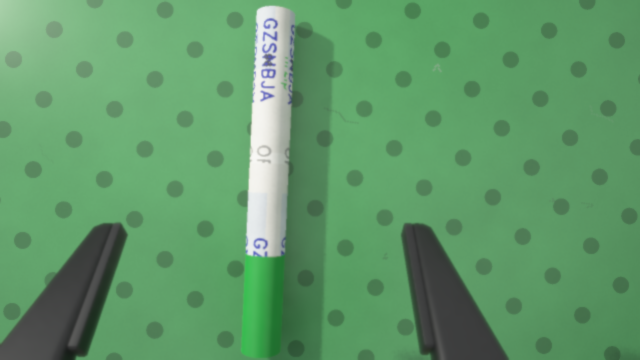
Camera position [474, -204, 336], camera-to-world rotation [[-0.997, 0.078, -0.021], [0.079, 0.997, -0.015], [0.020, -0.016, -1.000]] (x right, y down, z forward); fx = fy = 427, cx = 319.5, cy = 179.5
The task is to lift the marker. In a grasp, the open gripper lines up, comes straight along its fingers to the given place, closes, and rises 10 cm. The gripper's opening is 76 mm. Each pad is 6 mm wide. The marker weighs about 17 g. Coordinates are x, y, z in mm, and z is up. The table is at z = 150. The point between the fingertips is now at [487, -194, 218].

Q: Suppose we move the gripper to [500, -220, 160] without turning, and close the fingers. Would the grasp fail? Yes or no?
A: No
